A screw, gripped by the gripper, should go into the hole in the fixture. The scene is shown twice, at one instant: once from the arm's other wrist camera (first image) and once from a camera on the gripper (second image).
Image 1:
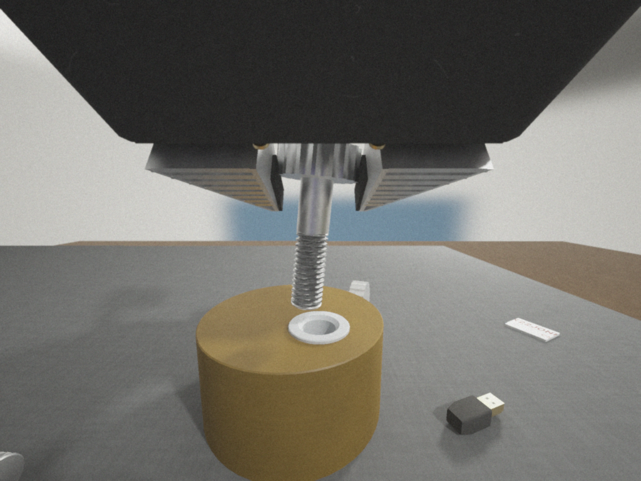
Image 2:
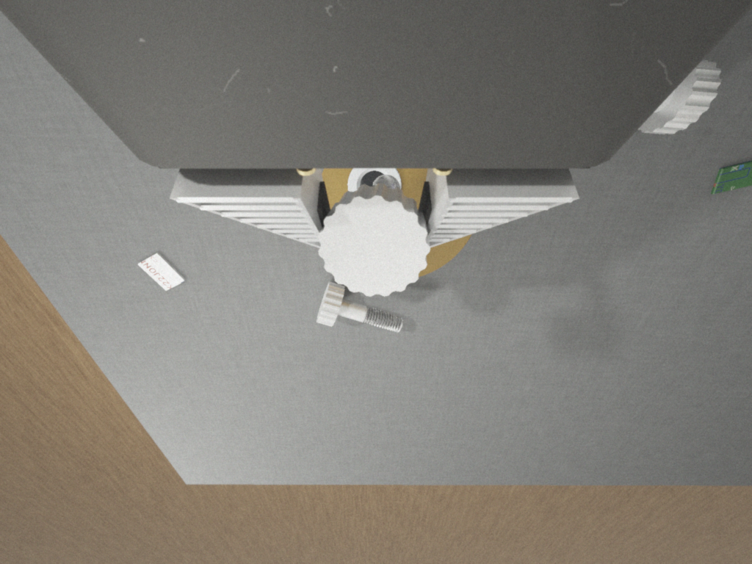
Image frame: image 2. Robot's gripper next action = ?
Swing the screw's back end 5° right, pivoting on its tip. Shift the screw 6.5 mm left and 2.2 mm down in the image. Then slide it straight in.
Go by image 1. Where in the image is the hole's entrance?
[318, 324]
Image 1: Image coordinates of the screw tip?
[306, 303]
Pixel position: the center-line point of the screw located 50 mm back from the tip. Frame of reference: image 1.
[315, 204]
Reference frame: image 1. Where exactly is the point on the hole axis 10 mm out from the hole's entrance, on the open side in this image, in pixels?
[318, 306]
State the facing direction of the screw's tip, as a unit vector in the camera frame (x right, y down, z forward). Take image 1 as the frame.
[-0.09, 0.98, 0.16]
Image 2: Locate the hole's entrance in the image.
[374, 186]
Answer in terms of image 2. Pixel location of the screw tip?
[386, 188]
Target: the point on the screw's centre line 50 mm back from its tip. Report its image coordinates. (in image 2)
[379, 222]
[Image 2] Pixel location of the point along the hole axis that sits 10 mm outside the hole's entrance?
[374, 191]
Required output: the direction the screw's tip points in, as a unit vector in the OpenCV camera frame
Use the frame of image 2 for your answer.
[0.09, -0.55, 0.83]
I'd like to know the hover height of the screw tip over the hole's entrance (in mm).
12.2 mm
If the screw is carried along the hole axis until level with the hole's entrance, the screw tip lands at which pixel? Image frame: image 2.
[385, 182]
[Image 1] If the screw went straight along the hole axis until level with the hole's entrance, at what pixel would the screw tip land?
[306, 326]
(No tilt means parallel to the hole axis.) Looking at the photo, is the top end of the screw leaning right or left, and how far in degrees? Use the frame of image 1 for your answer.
Right, 5°
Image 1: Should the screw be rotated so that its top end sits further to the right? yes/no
no
